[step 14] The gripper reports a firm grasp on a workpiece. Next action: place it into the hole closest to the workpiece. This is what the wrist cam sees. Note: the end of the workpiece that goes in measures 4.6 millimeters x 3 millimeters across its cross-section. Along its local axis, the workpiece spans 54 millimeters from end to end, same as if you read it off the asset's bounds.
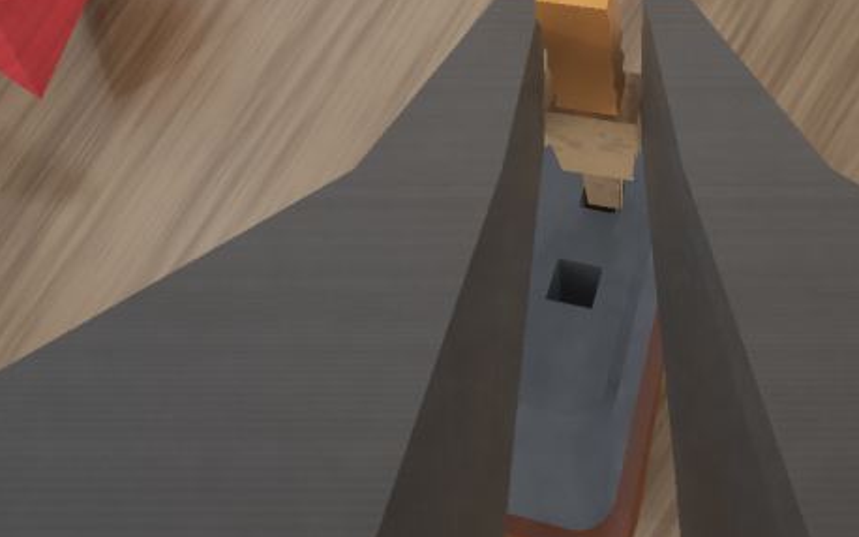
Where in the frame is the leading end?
(606, 199)
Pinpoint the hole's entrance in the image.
(599, 200)
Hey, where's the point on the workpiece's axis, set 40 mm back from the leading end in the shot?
(586, 61)
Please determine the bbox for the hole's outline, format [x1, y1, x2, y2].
[577, 186, 619, 213]
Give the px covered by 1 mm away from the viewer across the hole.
5.9
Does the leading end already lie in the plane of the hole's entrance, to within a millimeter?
yes
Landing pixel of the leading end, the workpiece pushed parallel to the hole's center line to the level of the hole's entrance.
(606, 201)
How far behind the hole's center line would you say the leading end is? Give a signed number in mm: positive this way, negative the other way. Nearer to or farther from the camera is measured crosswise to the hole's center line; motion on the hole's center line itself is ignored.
-0.2
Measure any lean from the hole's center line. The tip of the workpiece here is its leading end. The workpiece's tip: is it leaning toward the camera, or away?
away
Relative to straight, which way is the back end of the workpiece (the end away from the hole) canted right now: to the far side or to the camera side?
Camera side
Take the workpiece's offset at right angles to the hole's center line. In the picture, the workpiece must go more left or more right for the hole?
More left
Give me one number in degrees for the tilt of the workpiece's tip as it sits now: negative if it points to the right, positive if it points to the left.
-3°
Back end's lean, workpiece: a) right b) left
b
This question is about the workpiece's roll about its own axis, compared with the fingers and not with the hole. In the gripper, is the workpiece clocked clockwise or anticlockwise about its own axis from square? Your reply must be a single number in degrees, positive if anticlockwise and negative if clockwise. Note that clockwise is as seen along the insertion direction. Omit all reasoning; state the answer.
-11
